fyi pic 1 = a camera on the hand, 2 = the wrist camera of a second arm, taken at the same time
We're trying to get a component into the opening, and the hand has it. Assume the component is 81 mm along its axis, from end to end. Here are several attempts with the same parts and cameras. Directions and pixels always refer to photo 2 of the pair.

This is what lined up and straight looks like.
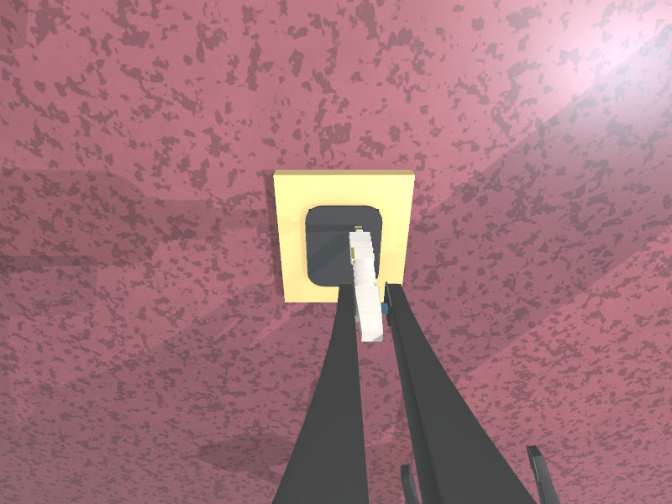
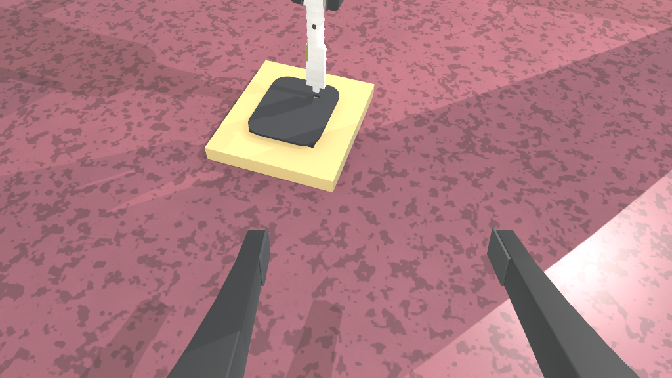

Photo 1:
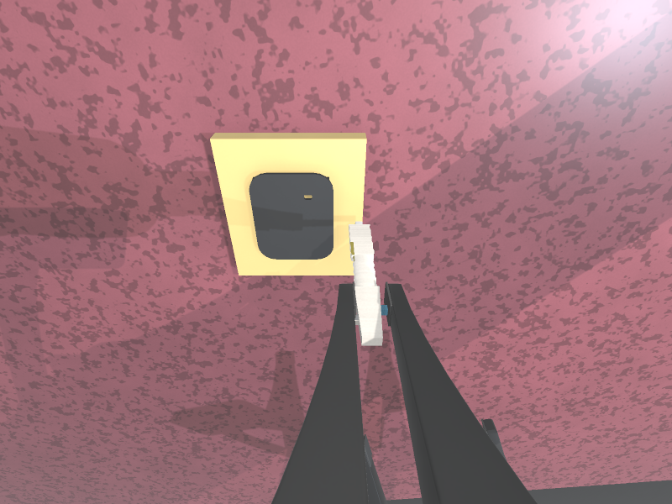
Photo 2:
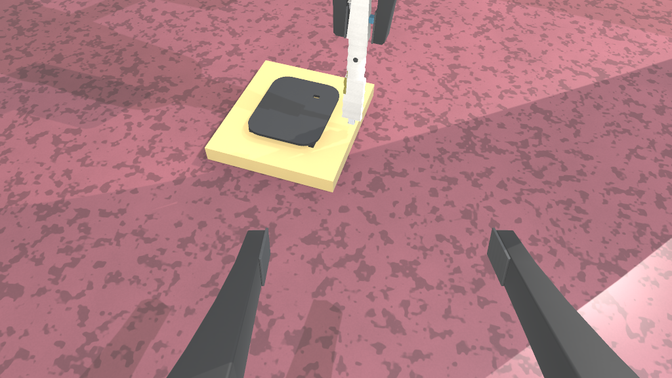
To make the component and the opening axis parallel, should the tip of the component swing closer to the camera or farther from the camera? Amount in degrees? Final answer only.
farther, 1°
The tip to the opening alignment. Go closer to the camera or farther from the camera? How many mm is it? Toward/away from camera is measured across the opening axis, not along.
farther, 22.2 mm
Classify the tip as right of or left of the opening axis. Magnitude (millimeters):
right, 20.8 mm
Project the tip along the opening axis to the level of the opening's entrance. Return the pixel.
[351, 123]

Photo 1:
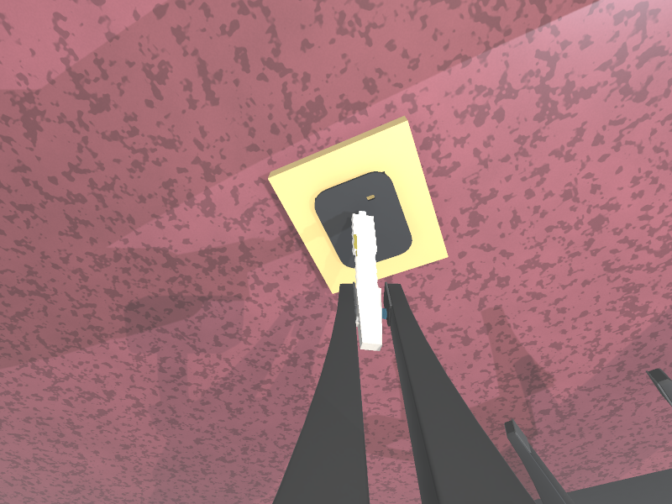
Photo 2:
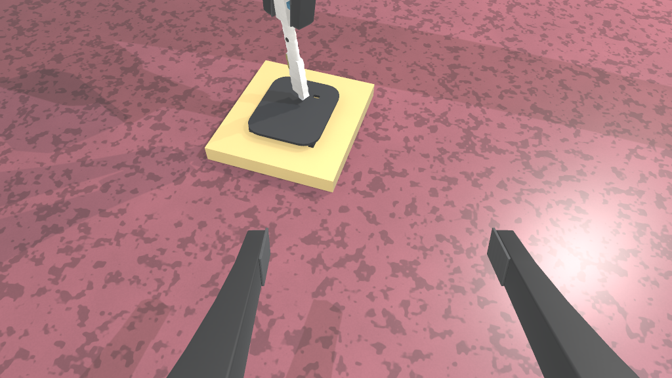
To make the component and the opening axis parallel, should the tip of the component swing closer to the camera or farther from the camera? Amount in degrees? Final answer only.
closer, 5°
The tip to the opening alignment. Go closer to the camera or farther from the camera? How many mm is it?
farther, 2.8 mm
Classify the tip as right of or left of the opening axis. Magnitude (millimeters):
left, 8.5 mm
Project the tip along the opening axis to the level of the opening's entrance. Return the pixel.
[302, 99]

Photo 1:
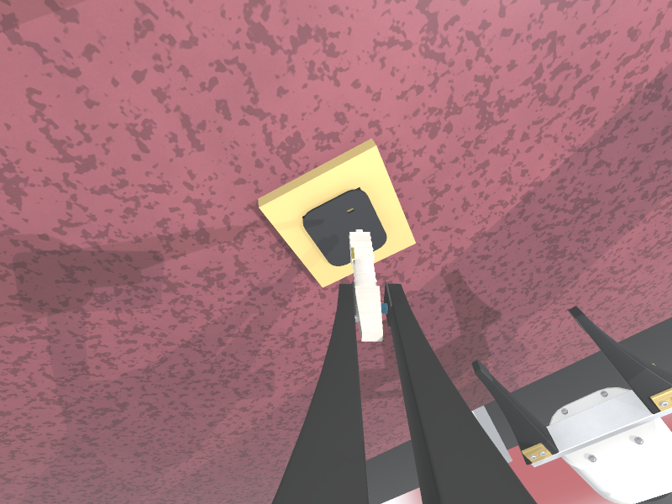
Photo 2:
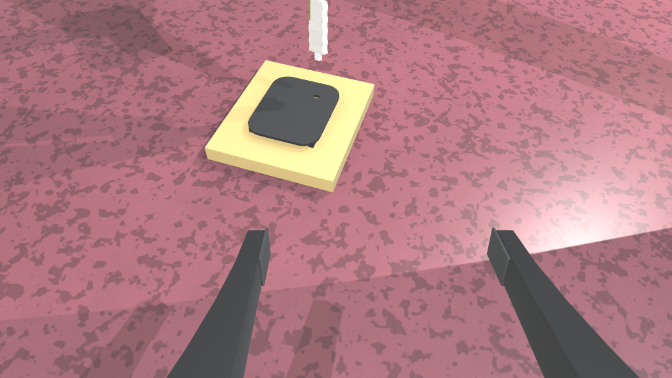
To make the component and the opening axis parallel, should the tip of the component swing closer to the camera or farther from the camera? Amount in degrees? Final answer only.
farther, 17°
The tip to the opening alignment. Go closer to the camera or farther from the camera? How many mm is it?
closer, 3.2 mm
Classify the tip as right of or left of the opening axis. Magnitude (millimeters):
right, 1.4 mm
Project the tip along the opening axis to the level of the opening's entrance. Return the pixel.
[318, 93]

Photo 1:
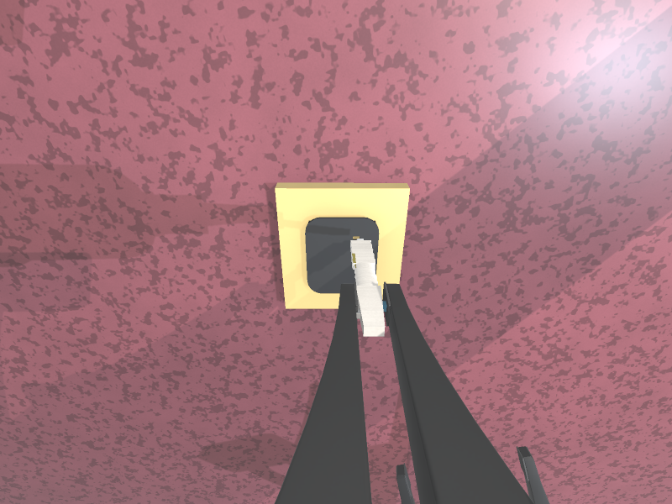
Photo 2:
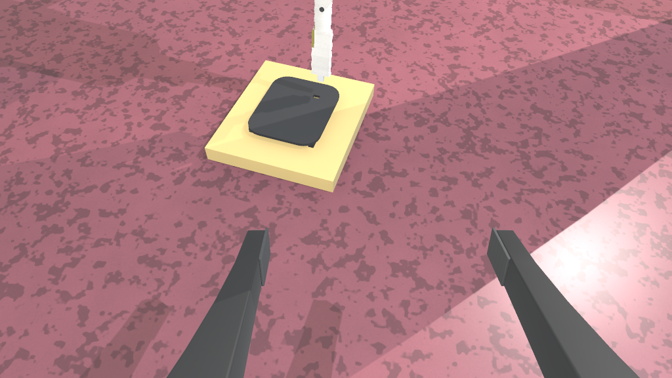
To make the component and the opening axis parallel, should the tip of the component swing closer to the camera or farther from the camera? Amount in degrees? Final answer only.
farther, 5°
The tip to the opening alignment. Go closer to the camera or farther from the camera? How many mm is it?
closer, 3.0 mm
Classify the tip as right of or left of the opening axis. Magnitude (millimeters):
right, 2.7 mm
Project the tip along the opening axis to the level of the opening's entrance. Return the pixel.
[320, 93]
